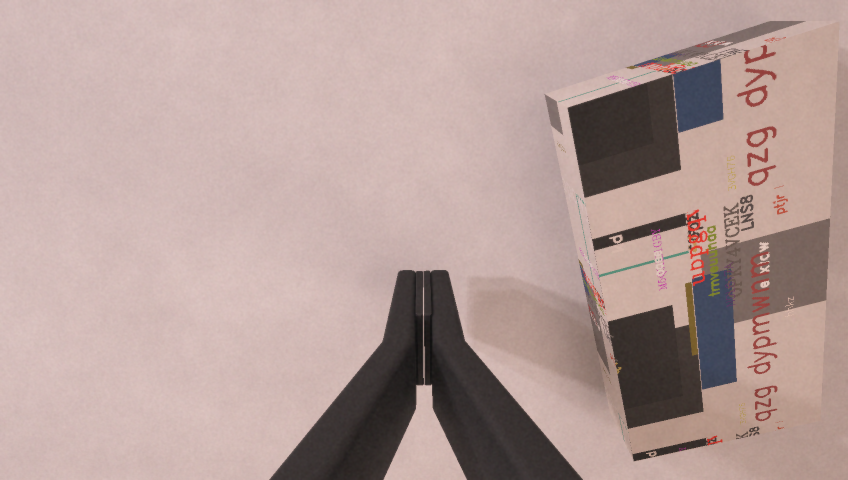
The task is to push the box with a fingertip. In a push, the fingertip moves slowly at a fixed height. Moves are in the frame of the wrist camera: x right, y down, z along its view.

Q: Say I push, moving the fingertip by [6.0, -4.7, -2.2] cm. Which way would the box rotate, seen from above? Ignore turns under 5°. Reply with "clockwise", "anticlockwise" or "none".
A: clockwise
